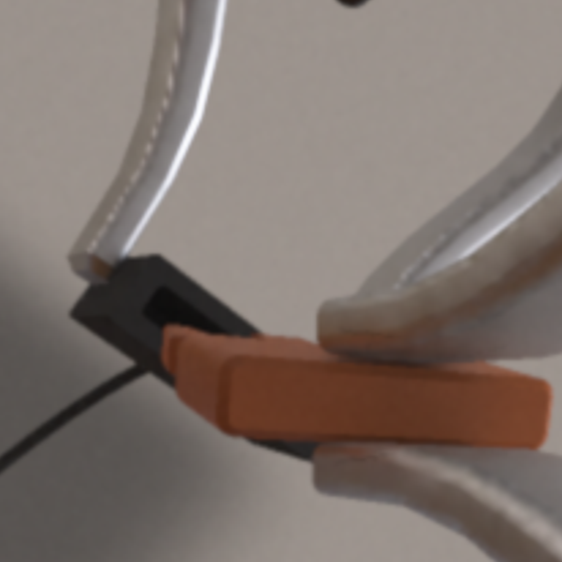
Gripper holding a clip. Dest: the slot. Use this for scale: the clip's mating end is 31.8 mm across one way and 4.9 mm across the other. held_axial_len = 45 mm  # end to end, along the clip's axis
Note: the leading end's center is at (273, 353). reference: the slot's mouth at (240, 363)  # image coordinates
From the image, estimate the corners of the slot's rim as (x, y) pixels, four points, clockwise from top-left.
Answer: (161, 282), (331, 409), (312, 438), (139, 313)
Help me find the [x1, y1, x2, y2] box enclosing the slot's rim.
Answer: [139, 282, 331, 438]
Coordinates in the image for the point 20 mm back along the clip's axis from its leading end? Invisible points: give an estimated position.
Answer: (321, 373)
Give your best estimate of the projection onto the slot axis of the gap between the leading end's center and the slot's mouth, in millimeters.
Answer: 24.2
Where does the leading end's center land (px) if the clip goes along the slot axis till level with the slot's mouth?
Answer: (217, 347)
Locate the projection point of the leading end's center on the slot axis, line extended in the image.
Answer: (298, 372)
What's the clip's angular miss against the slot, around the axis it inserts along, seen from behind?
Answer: 32 degrees counterclockwise
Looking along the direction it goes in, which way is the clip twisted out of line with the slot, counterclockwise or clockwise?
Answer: It's twisted 32° counterclockwise out of line.
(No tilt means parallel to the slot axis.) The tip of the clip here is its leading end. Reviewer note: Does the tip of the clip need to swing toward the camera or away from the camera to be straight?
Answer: The tip needs to swing 3° toward the camera.
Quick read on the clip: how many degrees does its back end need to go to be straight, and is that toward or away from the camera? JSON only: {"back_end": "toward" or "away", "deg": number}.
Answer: {"back_end": "away", "deg": 3}
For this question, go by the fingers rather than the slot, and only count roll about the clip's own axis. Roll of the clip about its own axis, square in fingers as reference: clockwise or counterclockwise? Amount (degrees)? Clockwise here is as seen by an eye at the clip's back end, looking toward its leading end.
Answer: 1° clockwise
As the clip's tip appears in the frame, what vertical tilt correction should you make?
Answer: Tip tilted down
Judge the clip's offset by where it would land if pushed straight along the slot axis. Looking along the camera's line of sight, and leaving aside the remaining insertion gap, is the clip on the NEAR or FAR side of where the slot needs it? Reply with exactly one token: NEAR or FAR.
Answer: NEAR
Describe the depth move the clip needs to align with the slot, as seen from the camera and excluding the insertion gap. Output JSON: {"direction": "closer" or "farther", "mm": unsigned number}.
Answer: {"direction": "farther", "mm": 3.7}
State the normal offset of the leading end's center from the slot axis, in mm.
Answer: 4.2
